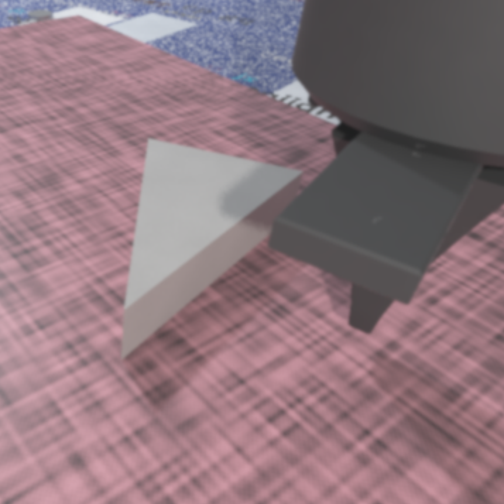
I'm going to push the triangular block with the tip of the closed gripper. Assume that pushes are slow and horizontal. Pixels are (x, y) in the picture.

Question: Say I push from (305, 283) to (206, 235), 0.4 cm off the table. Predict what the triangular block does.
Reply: It slides along with almost no turn.
